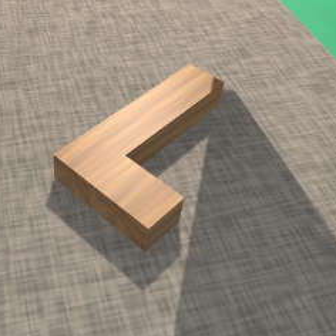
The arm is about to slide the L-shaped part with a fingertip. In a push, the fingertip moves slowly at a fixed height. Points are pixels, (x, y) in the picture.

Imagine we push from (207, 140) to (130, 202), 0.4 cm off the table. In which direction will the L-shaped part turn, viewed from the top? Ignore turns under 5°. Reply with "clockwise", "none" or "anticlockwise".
clockwise
